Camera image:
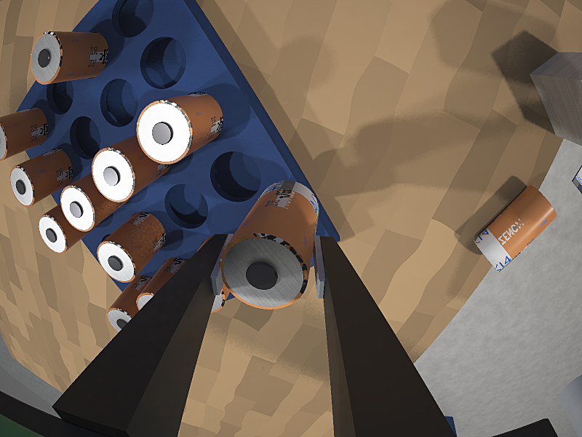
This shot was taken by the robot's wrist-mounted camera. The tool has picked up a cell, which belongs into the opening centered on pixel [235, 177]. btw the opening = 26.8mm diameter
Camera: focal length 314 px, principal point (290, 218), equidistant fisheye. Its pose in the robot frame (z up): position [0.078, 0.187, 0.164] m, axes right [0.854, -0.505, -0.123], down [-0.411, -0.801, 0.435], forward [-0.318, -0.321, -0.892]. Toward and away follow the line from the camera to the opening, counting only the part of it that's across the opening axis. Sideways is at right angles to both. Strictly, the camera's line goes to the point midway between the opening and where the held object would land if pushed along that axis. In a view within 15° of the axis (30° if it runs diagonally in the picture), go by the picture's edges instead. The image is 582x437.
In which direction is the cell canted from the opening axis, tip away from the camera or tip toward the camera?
Away

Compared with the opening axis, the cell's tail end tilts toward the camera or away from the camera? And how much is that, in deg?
2 degrees toward

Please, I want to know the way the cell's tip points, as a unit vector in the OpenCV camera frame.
[0.14, -0.39, 0.91]

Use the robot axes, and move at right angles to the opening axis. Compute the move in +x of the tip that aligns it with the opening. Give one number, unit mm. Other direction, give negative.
-22.9

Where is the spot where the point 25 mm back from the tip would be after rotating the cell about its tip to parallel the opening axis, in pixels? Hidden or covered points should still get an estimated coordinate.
(279, 238)

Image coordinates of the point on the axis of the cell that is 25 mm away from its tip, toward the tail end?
(277, 235)

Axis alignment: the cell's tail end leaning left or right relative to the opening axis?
Left

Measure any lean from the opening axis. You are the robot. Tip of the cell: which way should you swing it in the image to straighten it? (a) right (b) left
b

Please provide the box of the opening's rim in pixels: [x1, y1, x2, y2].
[210, 151, 260, 201]

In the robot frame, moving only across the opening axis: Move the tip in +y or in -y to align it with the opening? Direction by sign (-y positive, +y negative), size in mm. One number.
-20.2

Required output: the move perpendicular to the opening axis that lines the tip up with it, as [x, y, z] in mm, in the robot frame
[-22.9, 20.2, 0.0]

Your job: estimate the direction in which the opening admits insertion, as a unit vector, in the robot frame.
[0.00, 0.00, -1.00]

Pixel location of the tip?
(288, 209)

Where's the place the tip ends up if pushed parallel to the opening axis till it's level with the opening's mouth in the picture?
(294, 190)
